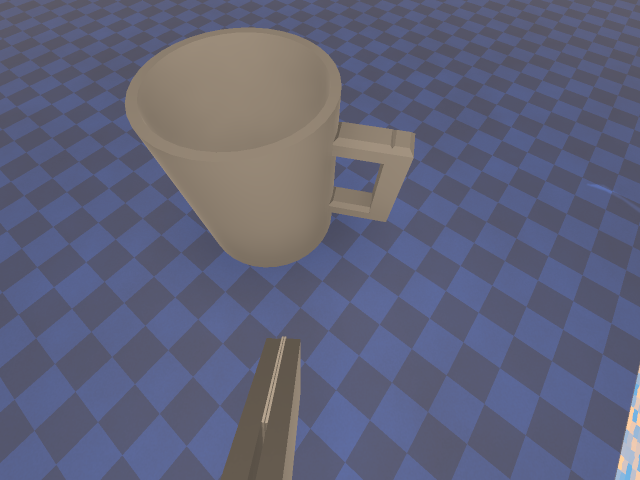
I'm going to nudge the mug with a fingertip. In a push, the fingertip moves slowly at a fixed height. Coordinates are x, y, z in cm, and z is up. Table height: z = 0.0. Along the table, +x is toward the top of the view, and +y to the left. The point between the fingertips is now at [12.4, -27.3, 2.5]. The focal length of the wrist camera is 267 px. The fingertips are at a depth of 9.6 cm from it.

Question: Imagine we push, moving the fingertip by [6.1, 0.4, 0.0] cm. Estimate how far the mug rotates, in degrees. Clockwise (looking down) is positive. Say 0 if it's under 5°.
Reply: 0

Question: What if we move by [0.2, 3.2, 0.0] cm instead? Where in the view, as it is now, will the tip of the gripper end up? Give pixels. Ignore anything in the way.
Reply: [195, 357]

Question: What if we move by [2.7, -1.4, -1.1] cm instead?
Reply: [323, 297]
